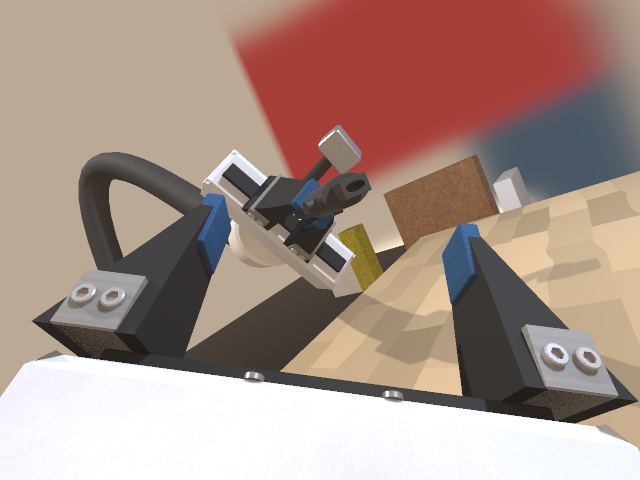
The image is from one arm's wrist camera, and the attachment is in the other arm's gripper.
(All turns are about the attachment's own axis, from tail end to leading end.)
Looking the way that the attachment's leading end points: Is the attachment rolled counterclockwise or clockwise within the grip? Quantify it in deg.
27.0 deg counterclockwise
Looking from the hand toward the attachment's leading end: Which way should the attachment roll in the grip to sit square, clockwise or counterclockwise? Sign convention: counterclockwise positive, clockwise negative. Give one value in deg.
-27.0
